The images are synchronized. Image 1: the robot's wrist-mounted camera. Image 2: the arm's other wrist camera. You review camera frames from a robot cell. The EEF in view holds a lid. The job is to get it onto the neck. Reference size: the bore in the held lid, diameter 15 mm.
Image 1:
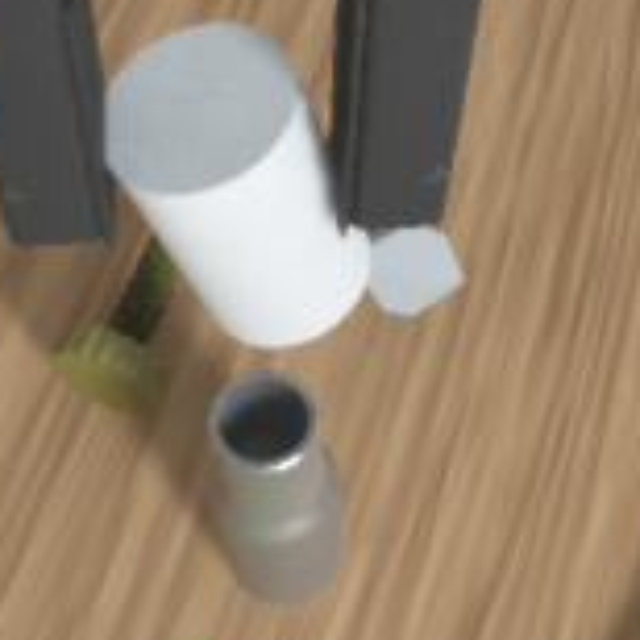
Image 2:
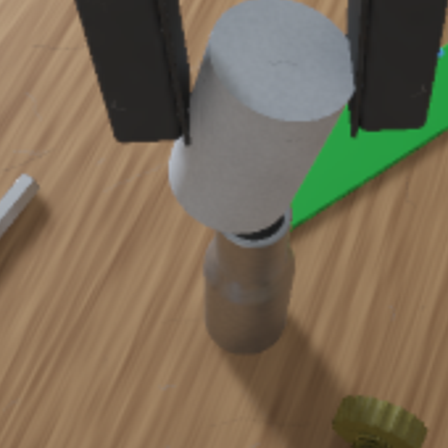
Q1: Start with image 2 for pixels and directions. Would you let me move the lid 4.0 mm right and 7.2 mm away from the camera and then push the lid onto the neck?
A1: Not yet. Tilt the lid's tail end 12 deg left, pivoting on its leading end. Then make that move, and push it straight on.
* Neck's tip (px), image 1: (263, 419)
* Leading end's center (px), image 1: (284, 268)
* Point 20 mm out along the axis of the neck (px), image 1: (250, 344)
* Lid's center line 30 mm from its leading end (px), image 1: (199, 112)
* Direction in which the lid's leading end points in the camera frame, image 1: [0.37, 0.53, 0.76]
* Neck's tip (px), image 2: (253, 212)
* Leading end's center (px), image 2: (231, 177)
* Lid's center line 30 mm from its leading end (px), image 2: (282, 61)
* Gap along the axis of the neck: 24.4 mm
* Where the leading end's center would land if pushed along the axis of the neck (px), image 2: (229, 247)
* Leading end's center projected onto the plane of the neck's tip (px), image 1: (296, 366)
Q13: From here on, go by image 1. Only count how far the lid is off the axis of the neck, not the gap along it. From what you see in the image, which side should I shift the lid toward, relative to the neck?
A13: The left
